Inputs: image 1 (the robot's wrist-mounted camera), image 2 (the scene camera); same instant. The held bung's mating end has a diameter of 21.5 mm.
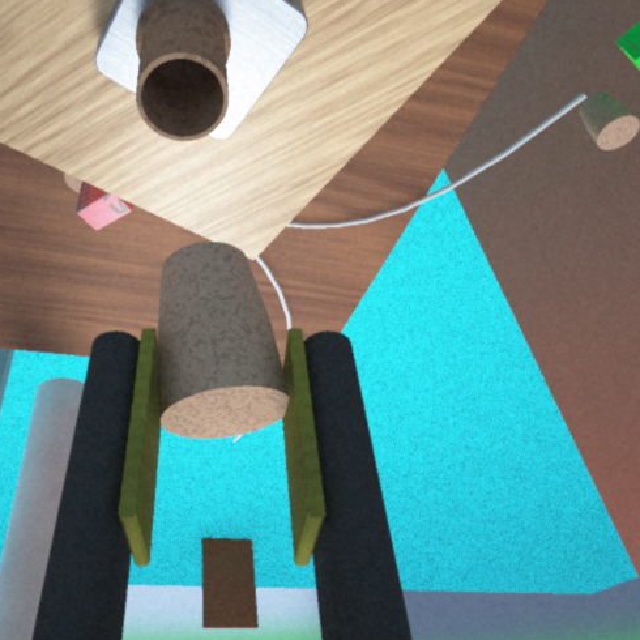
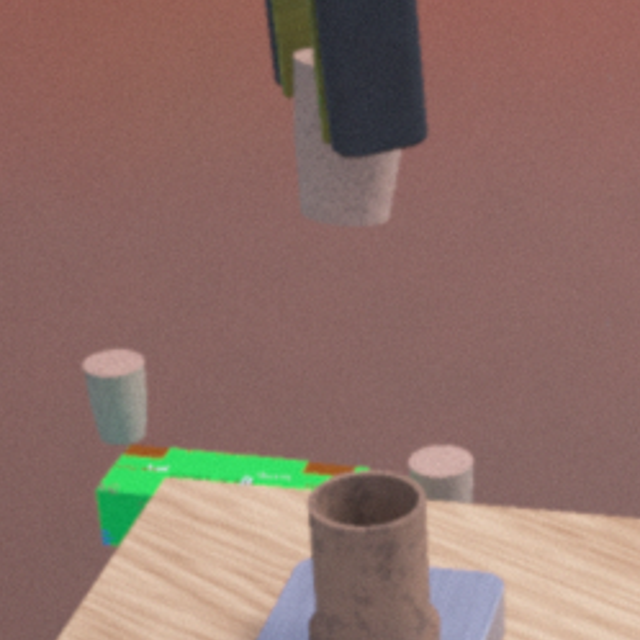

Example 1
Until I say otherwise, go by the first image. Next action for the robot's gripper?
Tilt the held bung's rear end 6° left and 8° closer to the camera, pivoting on its leading end. Move the held bung 4.9 mm left. Then guide it straight in.
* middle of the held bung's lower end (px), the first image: (205, 269)
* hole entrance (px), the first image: (182, 99)
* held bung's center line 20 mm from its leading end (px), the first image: (218, 357)
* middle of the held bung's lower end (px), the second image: (344, 214)
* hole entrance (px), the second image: (366, 499)
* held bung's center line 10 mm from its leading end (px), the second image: (347, 165)
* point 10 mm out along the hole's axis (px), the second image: (364, 459)
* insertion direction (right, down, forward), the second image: [-0.02, 0.85, 0.53]
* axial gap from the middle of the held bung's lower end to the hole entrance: 64.2 mm
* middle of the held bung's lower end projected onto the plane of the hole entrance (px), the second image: (362, 488)
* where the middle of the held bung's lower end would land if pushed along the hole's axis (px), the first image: (200, 101)
